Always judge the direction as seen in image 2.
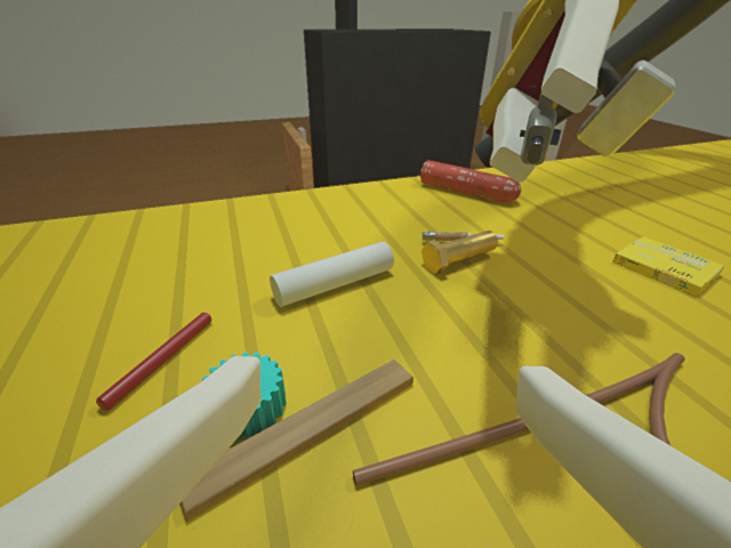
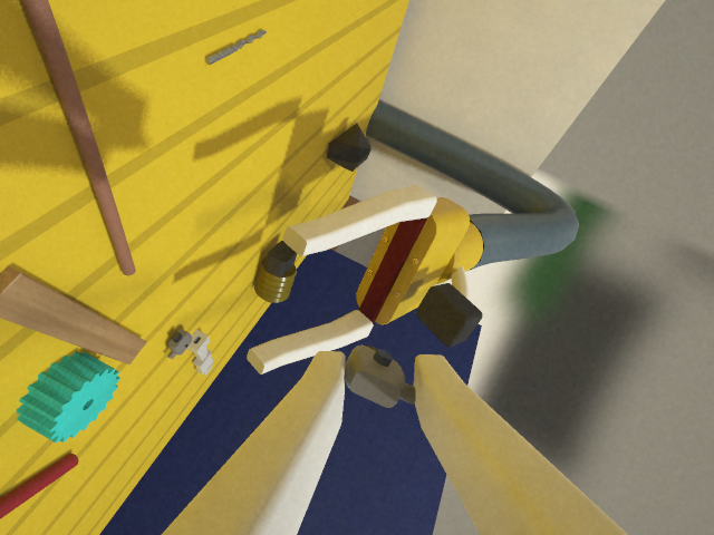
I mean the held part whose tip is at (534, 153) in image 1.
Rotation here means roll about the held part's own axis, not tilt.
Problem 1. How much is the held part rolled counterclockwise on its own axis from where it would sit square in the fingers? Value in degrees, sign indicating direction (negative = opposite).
-24
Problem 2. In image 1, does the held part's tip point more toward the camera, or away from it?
toward
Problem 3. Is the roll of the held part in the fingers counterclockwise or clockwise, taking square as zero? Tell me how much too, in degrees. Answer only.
clockwise, 24°
